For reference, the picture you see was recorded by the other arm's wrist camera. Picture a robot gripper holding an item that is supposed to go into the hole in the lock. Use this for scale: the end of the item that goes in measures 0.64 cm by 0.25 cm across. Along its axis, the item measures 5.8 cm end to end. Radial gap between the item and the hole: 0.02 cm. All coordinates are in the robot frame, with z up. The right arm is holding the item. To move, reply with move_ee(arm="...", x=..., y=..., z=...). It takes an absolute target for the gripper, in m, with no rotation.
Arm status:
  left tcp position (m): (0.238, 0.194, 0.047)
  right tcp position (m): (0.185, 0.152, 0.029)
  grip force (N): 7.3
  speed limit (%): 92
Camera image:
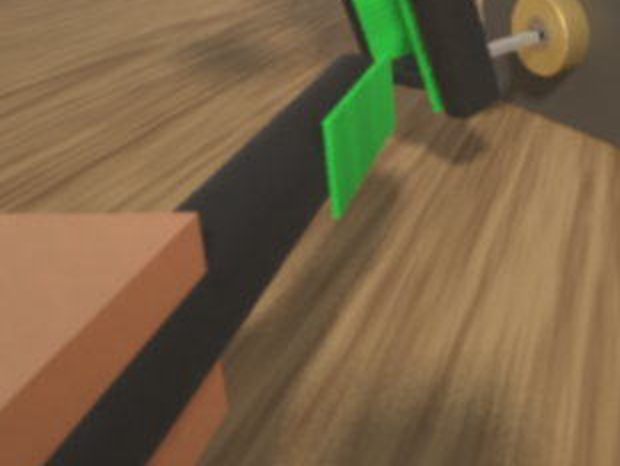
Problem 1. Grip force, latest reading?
7.3 N

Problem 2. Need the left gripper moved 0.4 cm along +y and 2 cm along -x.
move_ee(arm="left", x=0.218, y=0.198, z=0.047)
